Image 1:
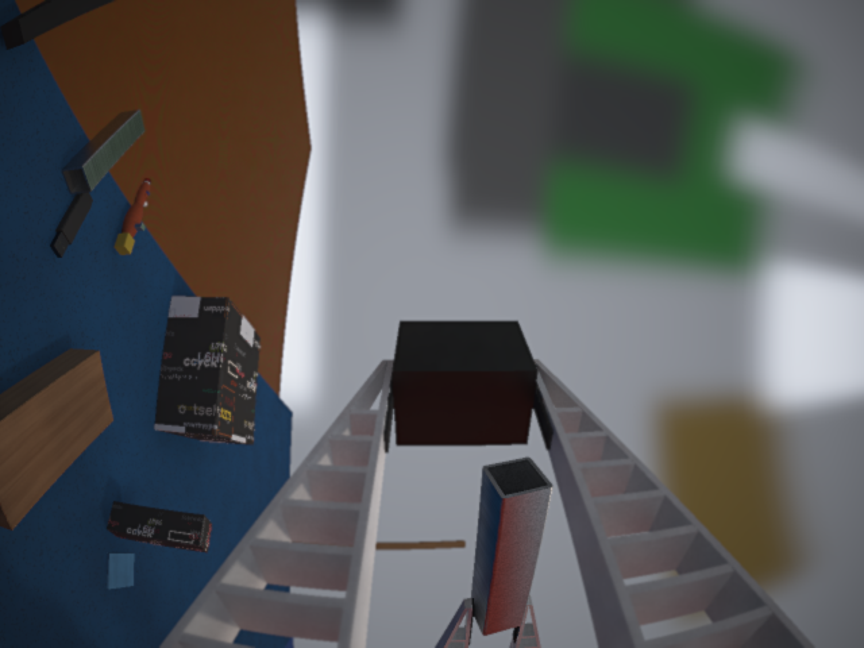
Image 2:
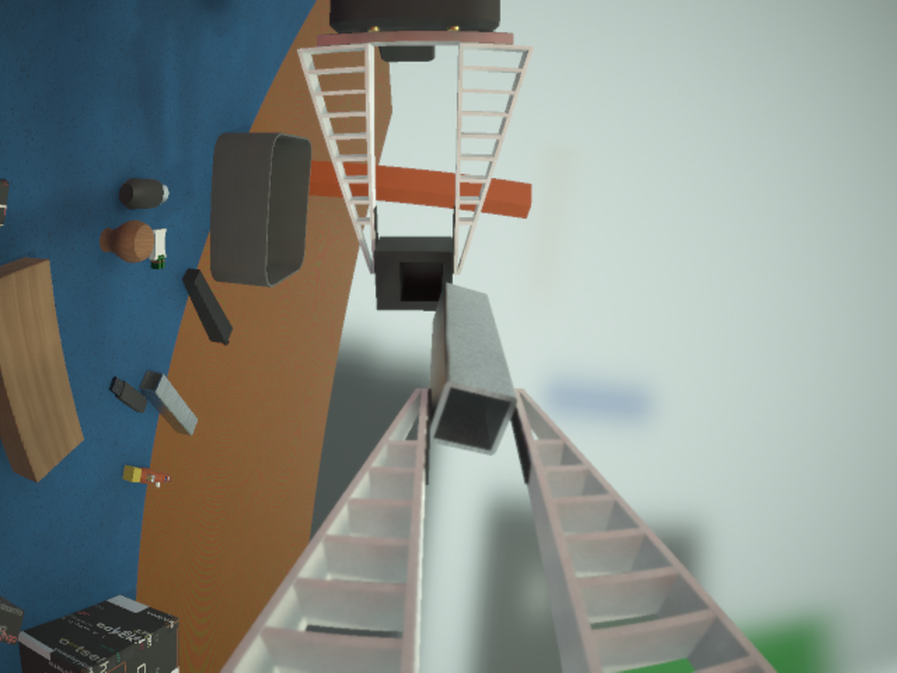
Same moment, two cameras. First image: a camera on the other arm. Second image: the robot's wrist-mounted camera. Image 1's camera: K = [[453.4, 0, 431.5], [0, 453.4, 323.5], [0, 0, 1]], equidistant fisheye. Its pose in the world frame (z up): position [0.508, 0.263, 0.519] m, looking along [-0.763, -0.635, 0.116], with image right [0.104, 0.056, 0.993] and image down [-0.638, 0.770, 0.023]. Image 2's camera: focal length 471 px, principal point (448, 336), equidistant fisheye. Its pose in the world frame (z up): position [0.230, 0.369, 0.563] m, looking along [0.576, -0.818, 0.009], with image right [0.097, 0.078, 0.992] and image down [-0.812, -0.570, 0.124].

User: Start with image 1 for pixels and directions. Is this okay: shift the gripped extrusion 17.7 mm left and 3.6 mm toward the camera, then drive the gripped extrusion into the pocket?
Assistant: No. Swing the gripped extrusion's back end 6.3° away from the camera, pivoting on its tip. Twist it 15.6° counterclockwise, as seen from its back end. Then make that move, and slide it straight in.
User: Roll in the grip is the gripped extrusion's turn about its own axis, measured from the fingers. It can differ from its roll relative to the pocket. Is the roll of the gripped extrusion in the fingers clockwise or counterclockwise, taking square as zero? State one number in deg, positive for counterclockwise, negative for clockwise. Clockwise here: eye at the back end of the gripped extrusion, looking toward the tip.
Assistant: -15.6
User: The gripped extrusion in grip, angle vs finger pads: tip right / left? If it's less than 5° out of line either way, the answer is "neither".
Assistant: neither
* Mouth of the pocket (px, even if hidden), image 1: (470, 414)
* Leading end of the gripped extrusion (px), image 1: (517, 476)
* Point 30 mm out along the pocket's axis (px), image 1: (466, 481)
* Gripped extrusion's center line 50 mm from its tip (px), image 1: (503, 566)
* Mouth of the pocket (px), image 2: (421, 282)
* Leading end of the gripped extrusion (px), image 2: (460, 309)
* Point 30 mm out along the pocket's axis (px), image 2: (418, 309)
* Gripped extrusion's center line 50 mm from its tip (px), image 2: (465, 359)
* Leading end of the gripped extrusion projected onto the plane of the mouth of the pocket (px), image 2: (457, 283)
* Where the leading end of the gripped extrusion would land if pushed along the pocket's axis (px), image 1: (526, 412)
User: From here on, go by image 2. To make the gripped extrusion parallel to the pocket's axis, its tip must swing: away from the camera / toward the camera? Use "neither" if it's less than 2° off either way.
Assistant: Toward
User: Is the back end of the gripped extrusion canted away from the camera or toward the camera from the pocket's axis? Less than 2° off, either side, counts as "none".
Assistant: Toward
